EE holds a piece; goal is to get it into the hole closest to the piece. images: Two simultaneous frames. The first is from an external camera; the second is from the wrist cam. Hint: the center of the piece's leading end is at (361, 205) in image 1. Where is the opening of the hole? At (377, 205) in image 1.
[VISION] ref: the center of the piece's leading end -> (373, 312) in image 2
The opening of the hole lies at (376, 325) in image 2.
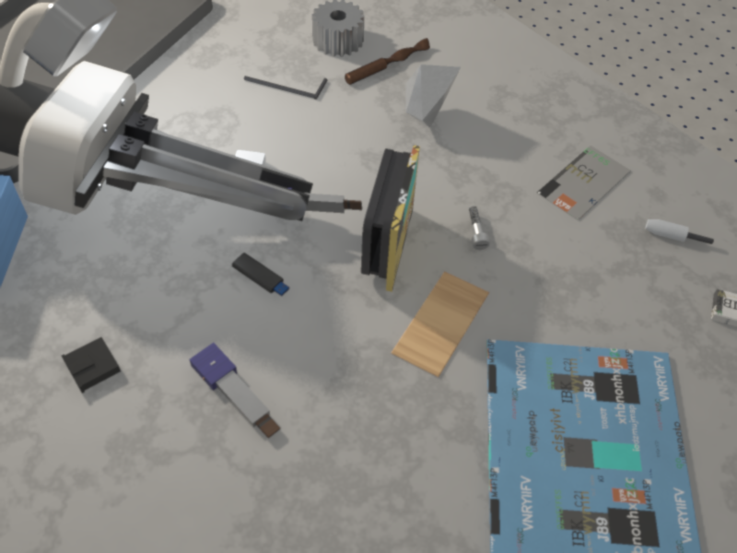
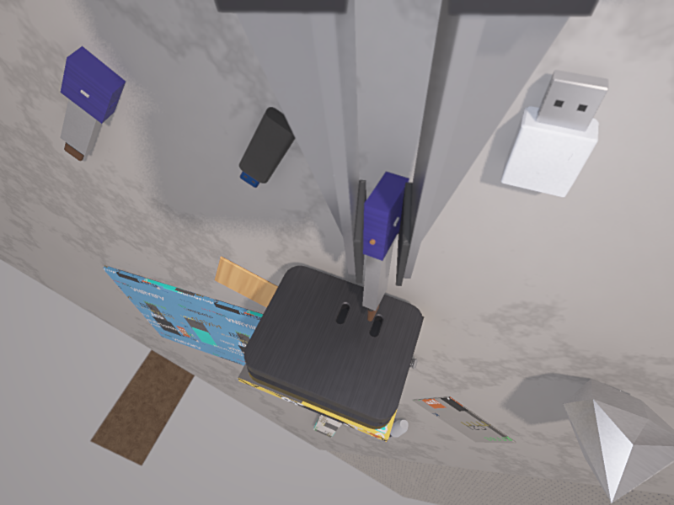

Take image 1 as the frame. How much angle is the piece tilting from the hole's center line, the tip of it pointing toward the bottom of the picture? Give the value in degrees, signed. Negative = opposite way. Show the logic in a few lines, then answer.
Tip at (361, 205)
30 mm back along its center line: (316, 202)
If it were straight, that would be at (316, 197)
The difference has a component of 5.7 px toward the bottom of the picture
At about 1.54 px/mm, that's 5.7 / 1.54 = 3.7 mm
Its tail end leans asin(3.7 / 30) = 7° that way, so its tip points toward the top of the picture
Answer: -7
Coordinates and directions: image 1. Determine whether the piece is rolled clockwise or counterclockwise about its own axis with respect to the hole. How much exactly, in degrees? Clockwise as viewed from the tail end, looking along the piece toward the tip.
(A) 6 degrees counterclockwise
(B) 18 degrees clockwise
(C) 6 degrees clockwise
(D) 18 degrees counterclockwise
C
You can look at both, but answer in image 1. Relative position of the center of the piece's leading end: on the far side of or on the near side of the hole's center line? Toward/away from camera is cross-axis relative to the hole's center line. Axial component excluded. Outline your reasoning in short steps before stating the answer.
Image 1: tip at (361, 205), hole at (377, 205)
Image 2: tip at (373, 312), hole at (376, 325)
Let g be the gap along the axis, d the offset away from image 1's camera, and s the offset downward in image 1
s ≈ 2.2 mm
In image 1 it looks 10.0 mm out along the axis: 0.99 g - 0.11 d = 10.0
In image 2 it looks 4.5 mm out along the axis: 0.45 g + 0.65 d + 0.61 s = 4.5
Solving: g = 9.9 mm, d = -2.0 mm
Answer: Near side
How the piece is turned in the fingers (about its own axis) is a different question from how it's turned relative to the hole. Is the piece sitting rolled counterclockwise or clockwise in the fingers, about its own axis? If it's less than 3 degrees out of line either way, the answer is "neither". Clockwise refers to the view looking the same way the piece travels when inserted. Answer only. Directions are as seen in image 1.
Clockwise
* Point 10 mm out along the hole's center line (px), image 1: (362, 202)
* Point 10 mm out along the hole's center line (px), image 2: (379, 315)
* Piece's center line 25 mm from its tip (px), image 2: (377, 276)
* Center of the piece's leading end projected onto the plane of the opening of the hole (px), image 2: (370, 323)
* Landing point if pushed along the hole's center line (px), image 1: (376, 208)
